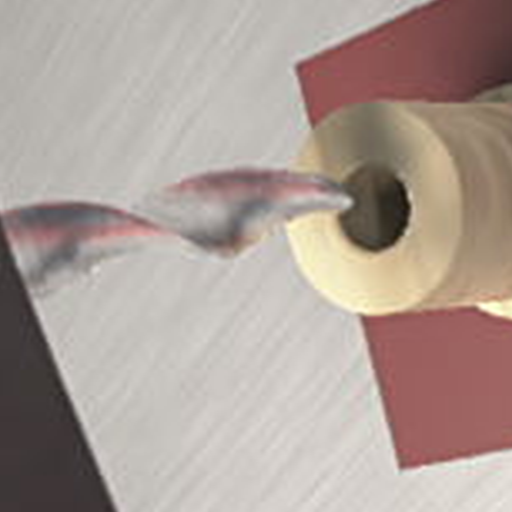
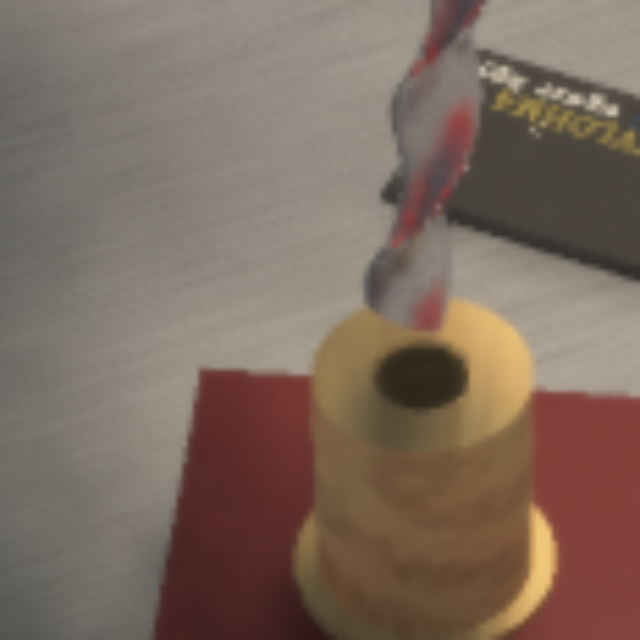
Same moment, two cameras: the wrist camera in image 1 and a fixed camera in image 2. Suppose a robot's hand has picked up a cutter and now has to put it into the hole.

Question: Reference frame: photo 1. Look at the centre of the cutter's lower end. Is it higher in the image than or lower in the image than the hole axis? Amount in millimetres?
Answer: Higher, 1 mm
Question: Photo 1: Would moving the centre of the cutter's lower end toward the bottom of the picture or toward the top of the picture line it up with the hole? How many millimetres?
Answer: Down, 1 mm
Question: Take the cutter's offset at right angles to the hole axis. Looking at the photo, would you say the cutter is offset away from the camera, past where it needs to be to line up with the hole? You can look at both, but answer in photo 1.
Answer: No
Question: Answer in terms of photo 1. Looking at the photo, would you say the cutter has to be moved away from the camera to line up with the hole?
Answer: Yes
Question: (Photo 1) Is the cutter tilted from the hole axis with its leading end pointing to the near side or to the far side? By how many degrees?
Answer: Near side, 6 degrees
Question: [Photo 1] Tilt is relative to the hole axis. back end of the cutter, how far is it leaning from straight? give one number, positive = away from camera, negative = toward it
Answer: +6°
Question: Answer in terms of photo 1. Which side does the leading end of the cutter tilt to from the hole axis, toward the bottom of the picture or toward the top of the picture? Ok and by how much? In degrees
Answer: Up, 7 degrees
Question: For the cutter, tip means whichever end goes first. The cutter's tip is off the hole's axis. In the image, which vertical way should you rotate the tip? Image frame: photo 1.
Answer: Down
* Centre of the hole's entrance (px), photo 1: [369, 208]
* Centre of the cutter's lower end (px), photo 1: [319, 194]
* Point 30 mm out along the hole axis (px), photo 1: [132, 217]
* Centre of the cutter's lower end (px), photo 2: [402, 312]
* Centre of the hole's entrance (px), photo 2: [422, 373]
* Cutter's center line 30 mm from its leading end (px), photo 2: [446, 39]
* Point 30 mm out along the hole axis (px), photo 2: [418, 122]
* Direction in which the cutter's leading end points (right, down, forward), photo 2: [-0.10, 0.72, 0.69]
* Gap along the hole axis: 8 mm
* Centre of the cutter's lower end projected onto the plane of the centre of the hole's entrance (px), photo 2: [403, 380]
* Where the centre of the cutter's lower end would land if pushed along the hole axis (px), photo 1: [379, 192]
